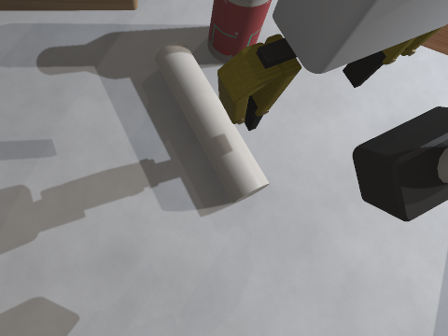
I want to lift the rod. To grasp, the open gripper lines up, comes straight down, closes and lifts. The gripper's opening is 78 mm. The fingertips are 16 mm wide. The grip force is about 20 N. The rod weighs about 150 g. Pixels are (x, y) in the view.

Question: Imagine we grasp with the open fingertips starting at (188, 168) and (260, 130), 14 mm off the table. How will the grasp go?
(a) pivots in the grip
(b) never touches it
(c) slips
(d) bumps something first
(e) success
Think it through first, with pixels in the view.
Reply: Way in: clear.
The fingers overlap it by 22 mm from their tips.
Width at the pads: 36 mm
Once gripped, the pads press on it head-on.
Weight: about 150 g
Center of mass: (207, 117), 34 mm horizontally from the middle of where it's gripped
The pads can hold that.
Answer: e
